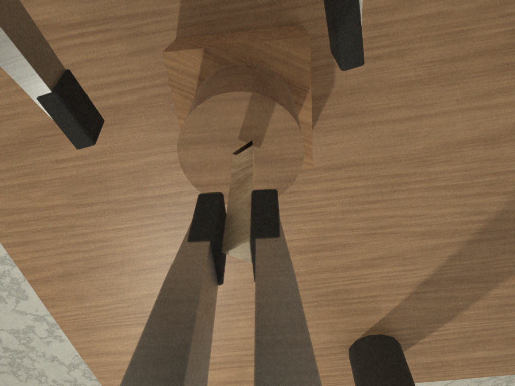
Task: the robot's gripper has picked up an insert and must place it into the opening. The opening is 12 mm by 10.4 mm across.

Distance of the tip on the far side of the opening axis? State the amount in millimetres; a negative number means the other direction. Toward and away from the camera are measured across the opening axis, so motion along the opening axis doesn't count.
-1

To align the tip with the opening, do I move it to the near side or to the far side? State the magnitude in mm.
far side, 1 mm

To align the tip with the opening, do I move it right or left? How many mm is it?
0 mm

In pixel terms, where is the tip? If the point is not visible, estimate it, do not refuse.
(247, 155)

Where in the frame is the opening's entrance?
(246, 152)

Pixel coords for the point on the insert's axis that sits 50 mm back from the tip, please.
(243, 222)

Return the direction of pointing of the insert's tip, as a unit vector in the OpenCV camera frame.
[0.00, -0.54, 0.84]

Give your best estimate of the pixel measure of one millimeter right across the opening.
2.1

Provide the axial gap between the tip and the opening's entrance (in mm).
5 mm

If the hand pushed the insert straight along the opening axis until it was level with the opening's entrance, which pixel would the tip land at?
(247, 151)
